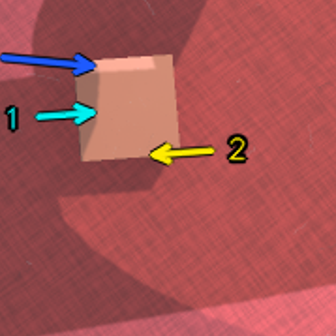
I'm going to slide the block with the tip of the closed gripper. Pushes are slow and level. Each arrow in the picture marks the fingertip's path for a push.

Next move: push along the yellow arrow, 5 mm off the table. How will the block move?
It slides, and turns clockwise by about 30° (seen from above).
